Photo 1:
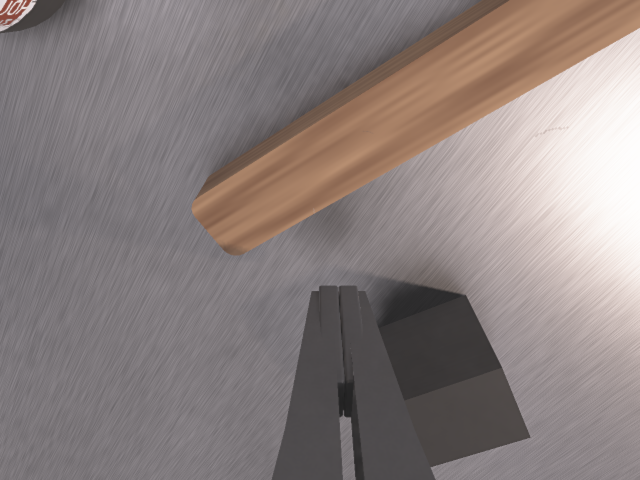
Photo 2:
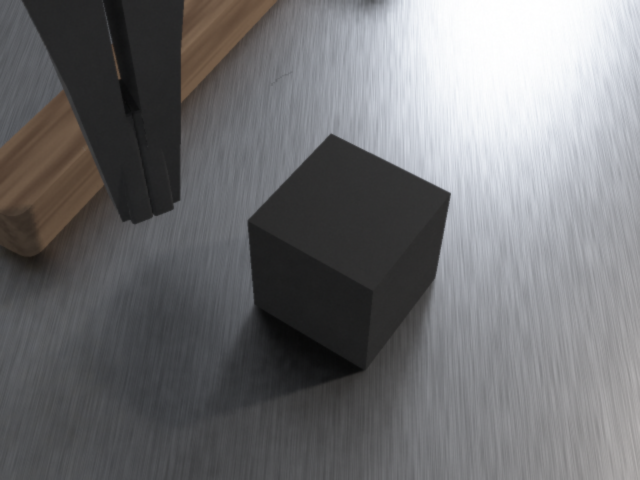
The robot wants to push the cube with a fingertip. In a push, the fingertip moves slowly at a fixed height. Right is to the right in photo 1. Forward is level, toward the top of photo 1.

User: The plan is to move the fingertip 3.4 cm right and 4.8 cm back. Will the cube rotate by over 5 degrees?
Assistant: Yes.

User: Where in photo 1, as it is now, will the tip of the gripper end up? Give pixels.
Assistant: [420, 398]

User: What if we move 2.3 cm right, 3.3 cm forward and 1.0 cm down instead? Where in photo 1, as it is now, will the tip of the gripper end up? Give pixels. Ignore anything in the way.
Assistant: [410, 200]

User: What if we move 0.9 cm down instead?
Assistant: [336, 286]
